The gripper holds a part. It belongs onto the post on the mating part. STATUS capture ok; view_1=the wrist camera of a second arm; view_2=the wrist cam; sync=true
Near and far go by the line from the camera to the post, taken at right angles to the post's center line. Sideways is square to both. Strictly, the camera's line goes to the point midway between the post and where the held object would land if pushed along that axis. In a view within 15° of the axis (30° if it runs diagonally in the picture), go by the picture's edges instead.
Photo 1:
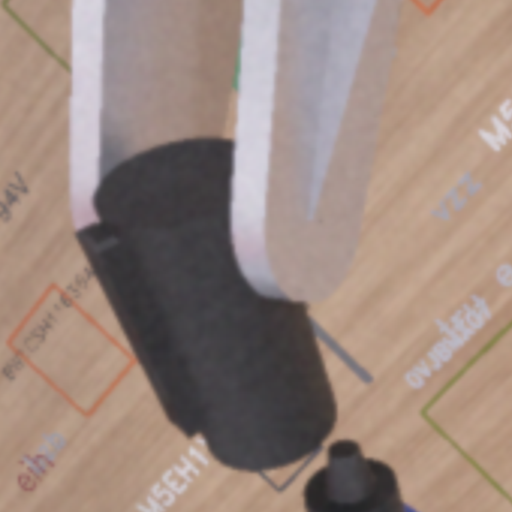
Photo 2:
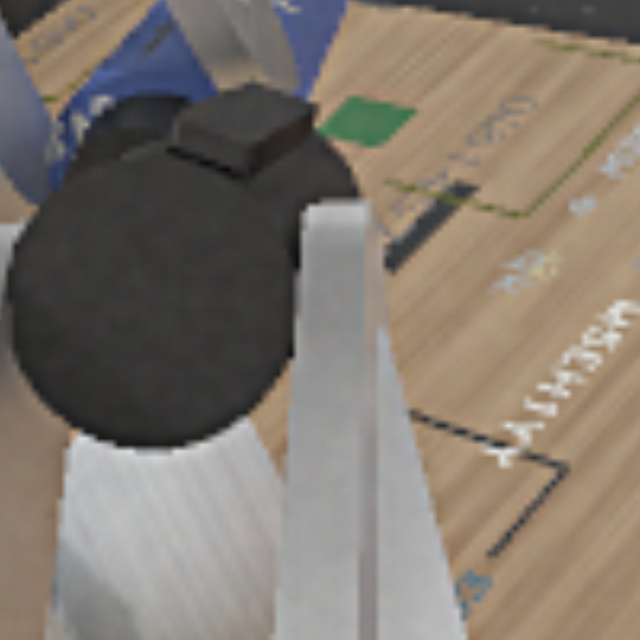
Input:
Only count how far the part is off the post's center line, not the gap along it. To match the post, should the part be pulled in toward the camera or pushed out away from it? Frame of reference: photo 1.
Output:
Pulled in

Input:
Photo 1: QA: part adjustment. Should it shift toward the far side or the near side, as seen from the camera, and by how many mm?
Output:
Near side, 6 mm

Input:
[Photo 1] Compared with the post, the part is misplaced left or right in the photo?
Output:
Left

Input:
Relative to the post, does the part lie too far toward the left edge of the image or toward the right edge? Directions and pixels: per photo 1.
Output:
It lies too far toward the left edge.

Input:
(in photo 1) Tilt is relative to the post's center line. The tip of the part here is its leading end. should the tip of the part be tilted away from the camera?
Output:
no

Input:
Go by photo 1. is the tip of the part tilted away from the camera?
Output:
yes

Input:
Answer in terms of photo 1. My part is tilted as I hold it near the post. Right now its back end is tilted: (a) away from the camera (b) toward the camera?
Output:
b

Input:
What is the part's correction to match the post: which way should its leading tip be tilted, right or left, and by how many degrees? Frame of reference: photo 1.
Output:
Left, 5 degrees

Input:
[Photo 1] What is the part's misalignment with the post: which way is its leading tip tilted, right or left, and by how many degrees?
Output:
Right, 5 degrees

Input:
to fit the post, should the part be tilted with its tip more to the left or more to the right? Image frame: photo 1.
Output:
left
